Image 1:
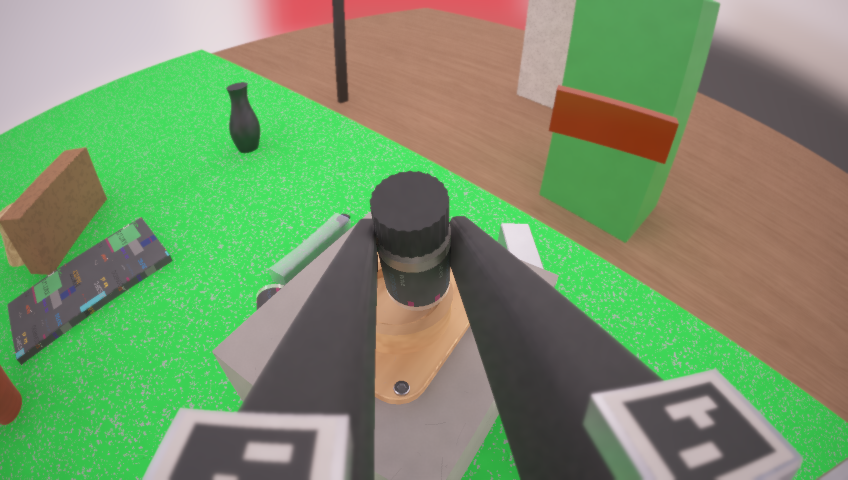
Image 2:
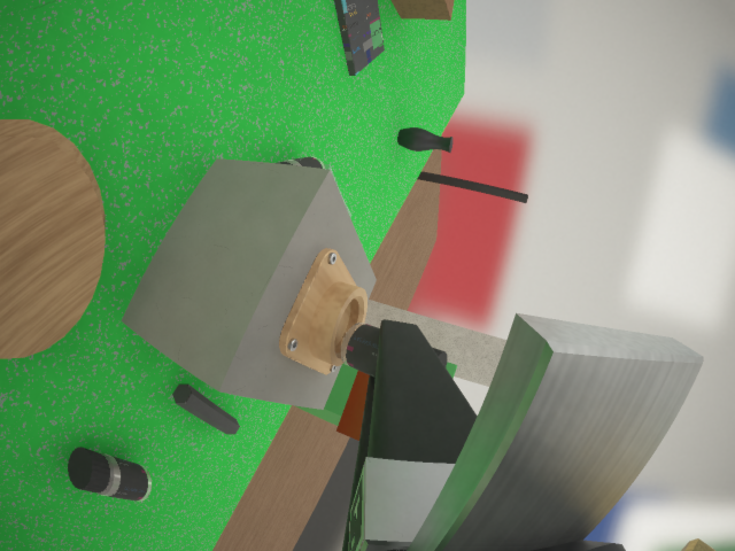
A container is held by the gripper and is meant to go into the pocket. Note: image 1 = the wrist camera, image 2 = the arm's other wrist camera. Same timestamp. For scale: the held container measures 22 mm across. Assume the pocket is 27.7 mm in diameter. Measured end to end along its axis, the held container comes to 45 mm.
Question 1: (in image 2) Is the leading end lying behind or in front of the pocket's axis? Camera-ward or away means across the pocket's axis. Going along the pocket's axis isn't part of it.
Behind
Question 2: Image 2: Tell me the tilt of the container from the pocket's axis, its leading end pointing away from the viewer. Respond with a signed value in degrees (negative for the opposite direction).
14
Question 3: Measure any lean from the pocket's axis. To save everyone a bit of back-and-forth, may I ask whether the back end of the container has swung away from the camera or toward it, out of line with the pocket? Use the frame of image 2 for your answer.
Toward
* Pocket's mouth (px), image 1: (396, 289)
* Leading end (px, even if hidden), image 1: (418, 284)
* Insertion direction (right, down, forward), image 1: [-0.03, 0.76, 0.65]
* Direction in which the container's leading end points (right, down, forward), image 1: [0.04, 0.58, 0.82]
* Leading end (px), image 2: (352, 342)
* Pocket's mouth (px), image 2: (350, 327)
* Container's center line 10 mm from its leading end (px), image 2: (369, 349)
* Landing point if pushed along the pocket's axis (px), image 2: (347, 341)
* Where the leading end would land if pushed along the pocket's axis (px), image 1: (417, 289)
